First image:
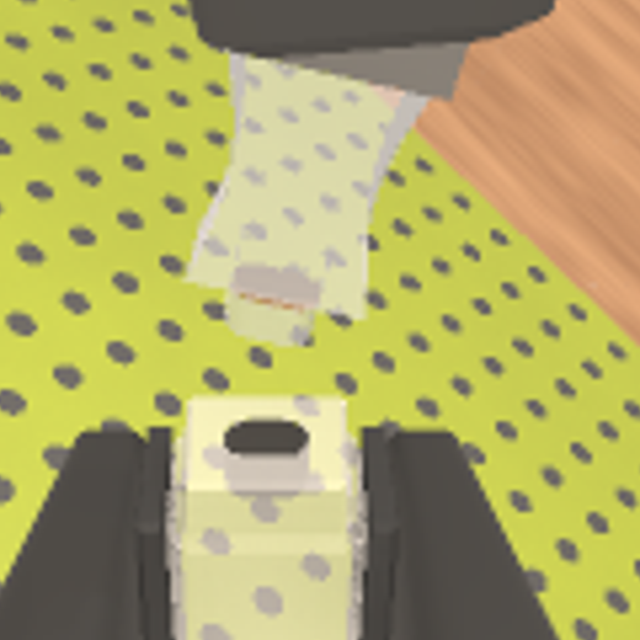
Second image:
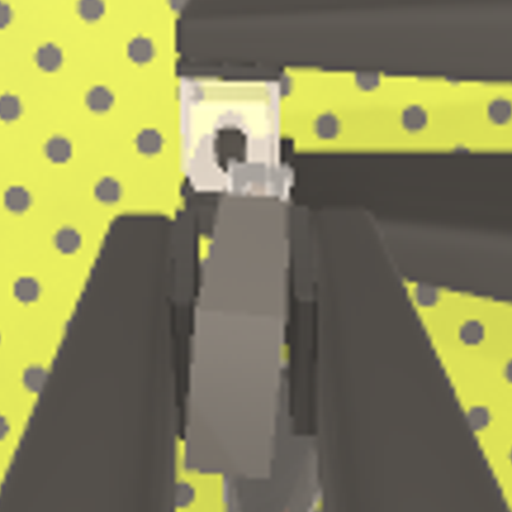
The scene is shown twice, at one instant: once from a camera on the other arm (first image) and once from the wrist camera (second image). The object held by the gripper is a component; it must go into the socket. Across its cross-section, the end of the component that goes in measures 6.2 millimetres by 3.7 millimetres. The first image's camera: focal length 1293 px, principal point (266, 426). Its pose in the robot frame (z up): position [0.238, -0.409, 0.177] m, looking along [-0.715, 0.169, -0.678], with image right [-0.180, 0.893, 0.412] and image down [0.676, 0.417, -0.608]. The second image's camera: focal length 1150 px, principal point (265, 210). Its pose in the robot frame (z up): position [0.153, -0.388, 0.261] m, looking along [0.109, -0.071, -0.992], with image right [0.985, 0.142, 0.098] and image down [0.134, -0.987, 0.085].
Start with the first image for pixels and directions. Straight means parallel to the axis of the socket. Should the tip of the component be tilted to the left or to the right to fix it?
The tip should be tilted to the right.
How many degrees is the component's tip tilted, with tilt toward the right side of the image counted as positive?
-11°
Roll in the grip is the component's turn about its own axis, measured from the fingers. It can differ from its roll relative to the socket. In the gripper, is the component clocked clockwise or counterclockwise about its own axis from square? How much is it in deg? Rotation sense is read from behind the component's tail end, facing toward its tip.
6° clockwise
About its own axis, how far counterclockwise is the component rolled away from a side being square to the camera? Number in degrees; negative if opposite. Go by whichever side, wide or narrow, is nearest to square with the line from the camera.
2
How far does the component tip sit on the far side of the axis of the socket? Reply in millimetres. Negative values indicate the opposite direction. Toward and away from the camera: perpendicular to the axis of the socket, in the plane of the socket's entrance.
-3.4
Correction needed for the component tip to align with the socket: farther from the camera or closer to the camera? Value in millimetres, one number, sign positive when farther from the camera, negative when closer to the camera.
3.4
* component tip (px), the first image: (266, 327)
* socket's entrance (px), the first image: (266, 438)
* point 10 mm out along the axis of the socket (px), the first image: (266, 341)
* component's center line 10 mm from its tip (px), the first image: (295, 205)
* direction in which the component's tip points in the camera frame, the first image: [-0.19, 0.75, 0.63]
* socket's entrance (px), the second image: (230, 149)
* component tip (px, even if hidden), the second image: (257, 199)
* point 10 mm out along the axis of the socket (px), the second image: (230, 184)
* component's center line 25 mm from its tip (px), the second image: (248, 274)
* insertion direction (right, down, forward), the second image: [-0.03, -0.49, 0.87]
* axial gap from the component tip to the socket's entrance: 14.1 mm
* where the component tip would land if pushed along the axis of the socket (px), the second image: (255, 148)
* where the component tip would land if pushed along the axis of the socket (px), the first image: (266, 468)
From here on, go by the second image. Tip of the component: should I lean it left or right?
Left.
